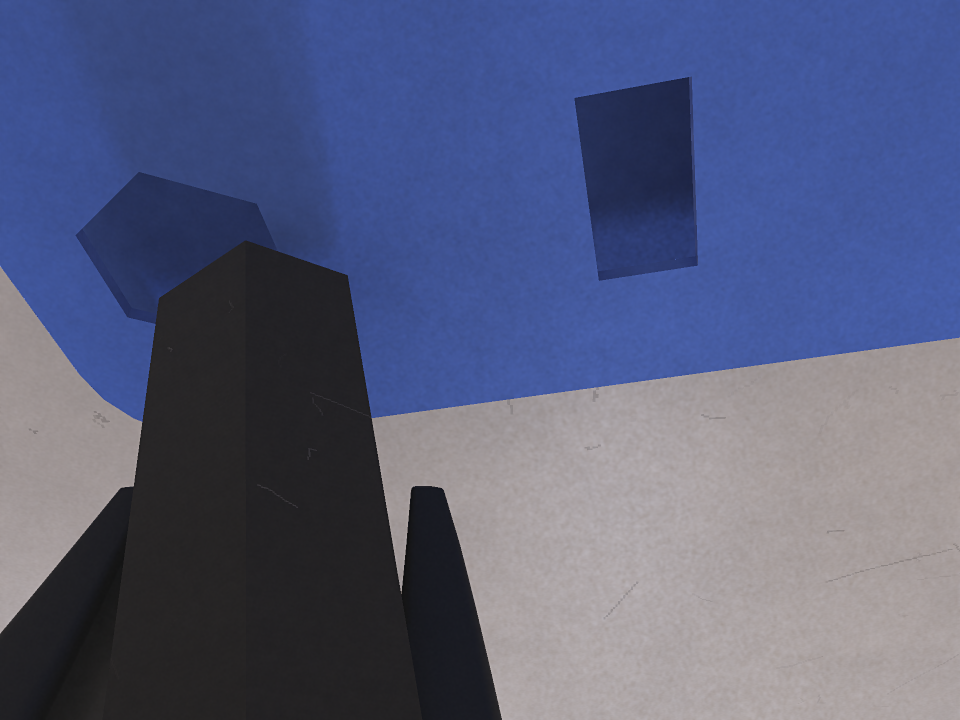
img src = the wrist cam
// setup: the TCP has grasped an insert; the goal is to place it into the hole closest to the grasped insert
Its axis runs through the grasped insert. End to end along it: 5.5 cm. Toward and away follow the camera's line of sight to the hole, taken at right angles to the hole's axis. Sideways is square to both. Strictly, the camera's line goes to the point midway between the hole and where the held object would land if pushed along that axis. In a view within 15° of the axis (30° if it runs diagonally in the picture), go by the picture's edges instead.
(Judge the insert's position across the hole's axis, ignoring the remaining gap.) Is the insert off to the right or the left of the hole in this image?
The right
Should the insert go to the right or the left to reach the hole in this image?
The left
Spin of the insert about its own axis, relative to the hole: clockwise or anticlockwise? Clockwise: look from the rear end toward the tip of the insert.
Clockwise
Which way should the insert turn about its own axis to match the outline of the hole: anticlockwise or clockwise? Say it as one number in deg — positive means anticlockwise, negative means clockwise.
11
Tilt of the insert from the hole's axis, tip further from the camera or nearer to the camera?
Further
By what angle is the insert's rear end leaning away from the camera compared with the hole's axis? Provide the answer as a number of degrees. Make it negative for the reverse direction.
-10
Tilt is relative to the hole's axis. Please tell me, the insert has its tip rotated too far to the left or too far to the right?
Too far to the left.
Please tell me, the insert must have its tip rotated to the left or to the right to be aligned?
To the right.
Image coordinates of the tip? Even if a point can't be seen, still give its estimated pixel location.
(263, 329)
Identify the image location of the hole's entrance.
(188, 263)
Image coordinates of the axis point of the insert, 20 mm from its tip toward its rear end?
(267, 450)
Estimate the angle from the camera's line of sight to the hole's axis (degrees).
41
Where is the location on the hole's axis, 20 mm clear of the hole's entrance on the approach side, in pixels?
(141, 382)
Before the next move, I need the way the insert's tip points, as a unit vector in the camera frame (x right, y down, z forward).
[-0.21, -0.61, 0.76]
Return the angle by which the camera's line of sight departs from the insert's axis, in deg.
36
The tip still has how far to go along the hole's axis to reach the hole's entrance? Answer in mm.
9.1 mm
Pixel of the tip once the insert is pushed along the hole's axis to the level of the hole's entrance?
(277, 279)
